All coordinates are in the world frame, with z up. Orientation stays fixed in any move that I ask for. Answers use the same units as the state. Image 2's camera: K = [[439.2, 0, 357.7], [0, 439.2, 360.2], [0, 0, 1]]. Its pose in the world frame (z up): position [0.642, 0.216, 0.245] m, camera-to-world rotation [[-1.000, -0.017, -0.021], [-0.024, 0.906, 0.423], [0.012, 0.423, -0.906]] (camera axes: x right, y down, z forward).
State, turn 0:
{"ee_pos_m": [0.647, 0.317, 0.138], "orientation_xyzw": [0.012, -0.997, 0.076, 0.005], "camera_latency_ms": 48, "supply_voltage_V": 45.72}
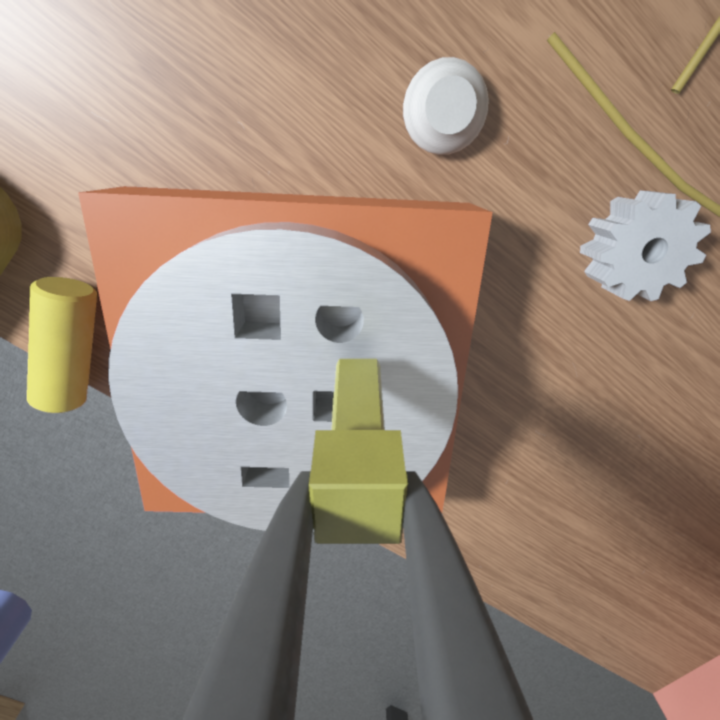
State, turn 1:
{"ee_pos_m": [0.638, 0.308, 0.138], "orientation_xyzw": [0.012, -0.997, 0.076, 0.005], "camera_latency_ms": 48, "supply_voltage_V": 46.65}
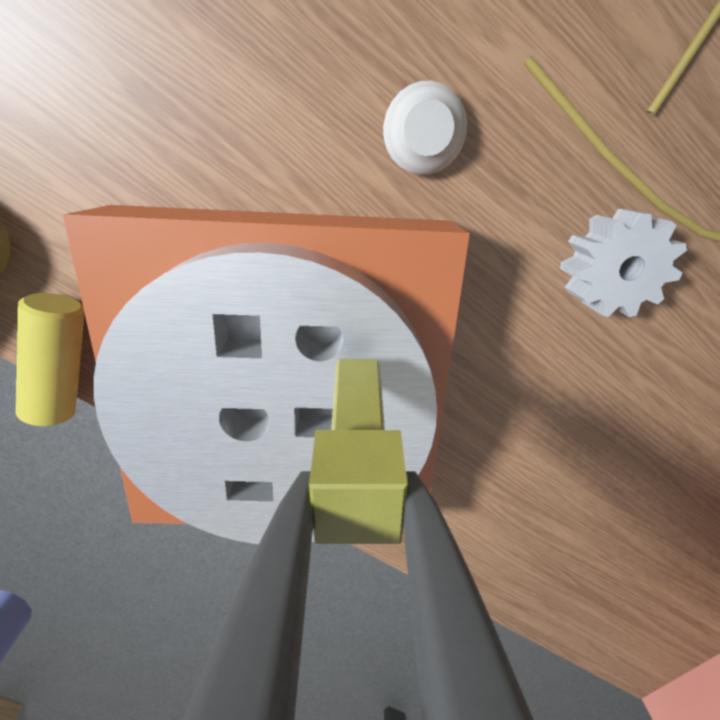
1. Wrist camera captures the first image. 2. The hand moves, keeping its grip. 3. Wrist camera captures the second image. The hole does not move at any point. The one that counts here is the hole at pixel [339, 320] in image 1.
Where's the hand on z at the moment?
0.138 m
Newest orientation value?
[0.012, -0.997, 0.076, 0.005]
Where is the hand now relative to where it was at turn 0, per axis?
[-0.009, -0.009, 0.000]
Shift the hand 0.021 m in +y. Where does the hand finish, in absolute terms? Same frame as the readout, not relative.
[0.638, 0.329, 0.138]
